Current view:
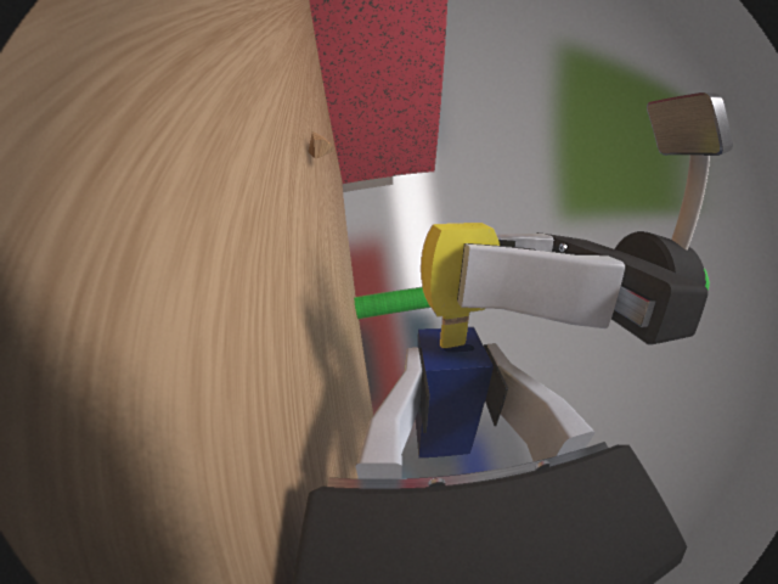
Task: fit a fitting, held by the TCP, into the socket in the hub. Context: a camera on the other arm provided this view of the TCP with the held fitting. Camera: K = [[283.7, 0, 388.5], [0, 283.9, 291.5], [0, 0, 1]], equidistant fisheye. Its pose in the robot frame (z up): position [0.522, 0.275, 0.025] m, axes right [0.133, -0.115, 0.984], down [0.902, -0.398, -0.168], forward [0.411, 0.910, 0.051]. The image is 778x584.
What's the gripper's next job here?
Tilt the fitting's back end 3° away from the camera, pivoting on its tip. Roll it 11° clockwise, as seen from its back end. Shift the fitting 3.3 mm right and 2.4 mm toward the camera. Then push it straight in.
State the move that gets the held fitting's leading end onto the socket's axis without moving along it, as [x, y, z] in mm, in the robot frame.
[0.2, -3.5, 2.2]
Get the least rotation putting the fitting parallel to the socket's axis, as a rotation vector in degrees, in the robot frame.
[0, 0, -3]
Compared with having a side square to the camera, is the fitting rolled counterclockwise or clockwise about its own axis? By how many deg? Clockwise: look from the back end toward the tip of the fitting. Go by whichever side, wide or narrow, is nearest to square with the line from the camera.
26° counterclockwise
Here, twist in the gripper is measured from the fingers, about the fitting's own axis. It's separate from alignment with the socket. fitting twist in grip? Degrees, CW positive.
-7°
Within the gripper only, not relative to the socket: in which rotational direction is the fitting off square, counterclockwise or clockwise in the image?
Counterclockwise
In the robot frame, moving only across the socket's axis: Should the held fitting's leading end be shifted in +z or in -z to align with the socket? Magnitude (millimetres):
2.2 mm +z
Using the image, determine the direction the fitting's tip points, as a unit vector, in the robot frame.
[0.99, 0.05, -0.10]
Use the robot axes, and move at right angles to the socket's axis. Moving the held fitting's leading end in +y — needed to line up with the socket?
no
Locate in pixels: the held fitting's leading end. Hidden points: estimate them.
[452, 344]
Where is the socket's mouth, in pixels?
[459, 348]
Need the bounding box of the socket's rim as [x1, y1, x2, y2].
[443, 344, 474, 352]
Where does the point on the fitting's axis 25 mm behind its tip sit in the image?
[457, 298]
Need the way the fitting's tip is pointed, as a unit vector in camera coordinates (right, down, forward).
[0.03, 0.89, 0.45]
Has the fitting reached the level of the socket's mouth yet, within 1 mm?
yes
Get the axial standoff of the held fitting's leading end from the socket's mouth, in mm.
0.3
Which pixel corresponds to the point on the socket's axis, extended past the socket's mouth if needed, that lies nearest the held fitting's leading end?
[459, 347]
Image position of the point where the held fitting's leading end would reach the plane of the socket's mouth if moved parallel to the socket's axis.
[452, 344]
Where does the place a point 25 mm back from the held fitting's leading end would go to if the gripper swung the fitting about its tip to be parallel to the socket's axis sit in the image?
[457, 297]
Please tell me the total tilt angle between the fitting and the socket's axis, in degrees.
3
